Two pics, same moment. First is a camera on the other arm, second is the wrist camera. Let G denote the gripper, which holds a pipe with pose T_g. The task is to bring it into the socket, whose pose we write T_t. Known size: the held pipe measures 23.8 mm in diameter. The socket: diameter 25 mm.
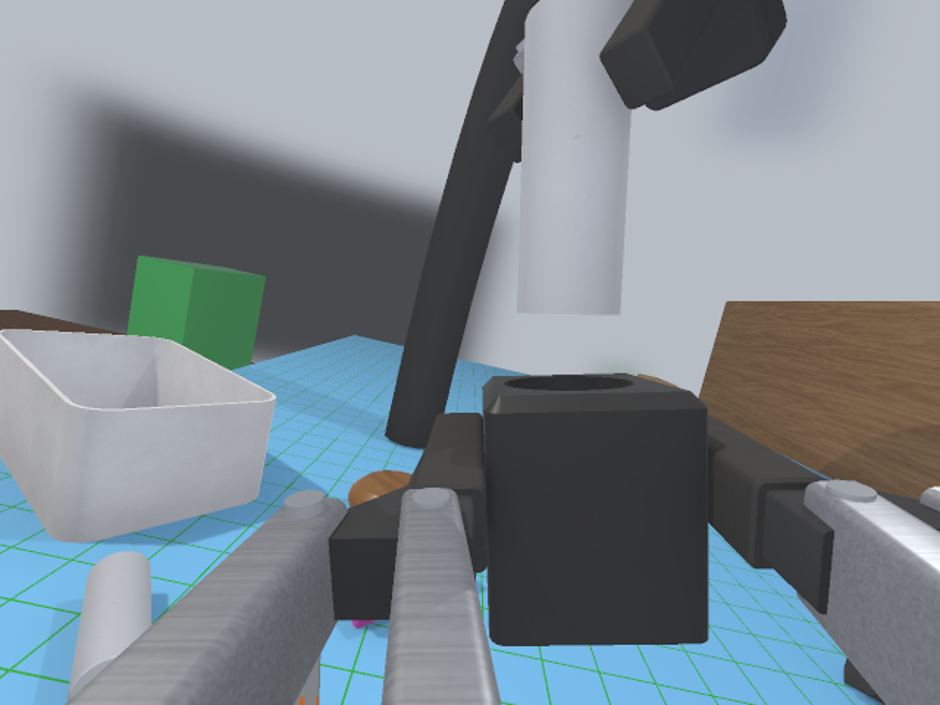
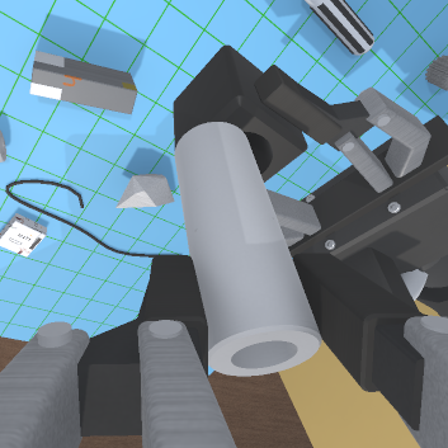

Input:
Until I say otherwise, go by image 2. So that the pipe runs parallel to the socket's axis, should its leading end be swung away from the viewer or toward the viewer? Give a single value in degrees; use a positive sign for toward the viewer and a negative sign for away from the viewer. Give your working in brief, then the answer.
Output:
If it were straight, the pipe would be seen about 40° from end-on
It's seen about 41° from end-on
Its rear end leans 41 - 40 = 1° away from the viewer, so its leading end points toward the viewer
Answer: -1
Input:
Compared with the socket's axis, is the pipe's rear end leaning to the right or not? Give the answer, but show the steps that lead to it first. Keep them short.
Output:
Leading end at (211, 153)
50 mm back along its center line: (247, 291)
If it were straight, that would be at (230, 291)
The difference has a component of 16.2 px to the right
At about 4.38 px/mm, that's 16.2 / 4.38 = 3.7 mm
Its rear end leans asin(3.7 / 50) = 4° that way, so its leading end points to the left
Answer: yes
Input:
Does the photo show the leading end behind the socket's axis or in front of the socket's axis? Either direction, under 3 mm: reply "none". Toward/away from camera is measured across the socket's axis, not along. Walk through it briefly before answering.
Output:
Image 2: leading end at (211, 153), socket at (238, 159)
Image 1: leading end at (567, 313), socket at (566, 382)
Let g be the gap along the axis, d the offset away from image 2's camera, and s the offset to the right in image 2
s ≈ -8.7 mm
In image 2 it looks -3.8 mm out along the axis: 0.66 g + 0.75 d + 0.03 s = -3.8
In image 1 it looks 16.2 mm out along the axis: 0.99 g - 0.1 d - 0.05 s = 16.2
Solving: g = 14.2 mm, d = -17.2 mm
Answer: in front
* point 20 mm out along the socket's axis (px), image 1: (565, 279)
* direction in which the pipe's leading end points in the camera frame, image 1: [-0.02, 0.99, 0.11]
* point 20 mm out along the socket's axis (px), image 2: (246, 197)
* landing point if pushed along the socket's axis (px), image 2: (208, 126)
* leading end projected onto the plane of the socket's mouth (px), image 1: (568, 373)
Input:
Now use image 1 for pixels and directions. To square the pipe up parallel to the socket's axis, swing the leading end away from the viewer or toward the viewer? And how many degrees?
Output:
3° toward
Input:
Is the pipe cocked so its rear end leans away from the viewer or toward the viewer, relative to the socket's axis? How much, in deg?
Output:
3° toward
